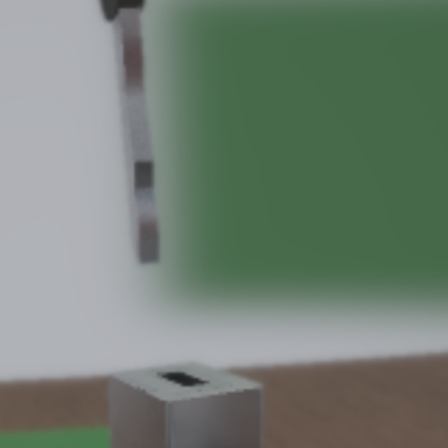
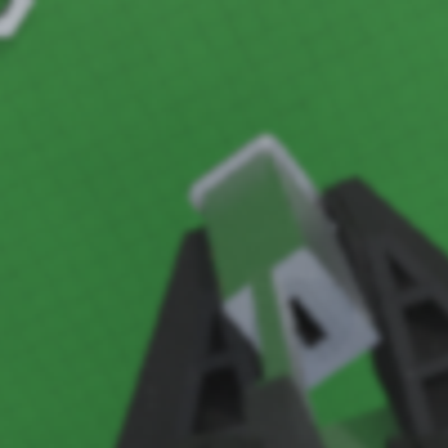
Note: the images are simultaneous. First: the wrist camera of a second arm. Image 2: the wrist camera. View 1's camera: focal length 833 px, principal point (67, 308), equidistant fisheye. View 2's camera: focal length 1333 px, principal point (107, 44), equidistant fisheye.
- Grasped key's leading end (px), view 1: (147, 263)
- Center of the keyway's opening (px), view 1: (182, 379)
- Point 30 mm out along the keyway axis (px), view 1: (172, 121)
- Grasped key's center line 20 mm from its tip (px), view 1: (134, 111)
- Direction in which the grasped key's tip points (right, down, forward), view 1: [0.08, 0.99, 0.08]
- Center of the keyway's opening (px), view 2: (302, 322)
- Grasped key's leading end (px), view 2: (268, 284)
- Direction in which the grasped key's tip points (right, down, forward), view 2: [0.03, -0.25, 0.97]
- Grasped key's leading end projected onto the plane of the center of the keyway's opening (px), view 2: (255, 237)
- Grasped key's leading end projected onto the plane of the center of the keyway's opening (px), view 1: (151, 358)
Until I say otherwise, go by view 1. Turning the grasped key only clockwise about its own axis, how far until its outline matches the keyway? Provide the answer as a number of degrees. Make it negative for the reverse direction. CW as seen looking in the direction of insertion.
-14
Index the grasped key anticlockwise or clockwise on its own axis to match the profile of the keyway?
Anticlockwise
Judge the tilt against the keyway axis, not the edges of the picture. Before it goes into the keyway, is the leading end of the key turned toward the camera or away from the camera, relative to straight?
toward
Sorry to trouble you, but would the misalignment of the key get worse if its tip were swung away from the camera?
No
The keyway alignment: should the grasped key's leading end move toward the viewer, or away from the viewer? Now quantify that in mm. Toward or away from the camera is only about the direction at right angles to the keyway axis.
Toward, 12.9 mm
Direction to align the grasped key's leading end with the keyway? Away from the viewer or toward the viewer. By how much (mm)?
Toward, 12.9 mm
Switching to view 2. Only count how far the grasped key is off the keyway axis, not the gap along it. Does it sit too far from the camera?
No.
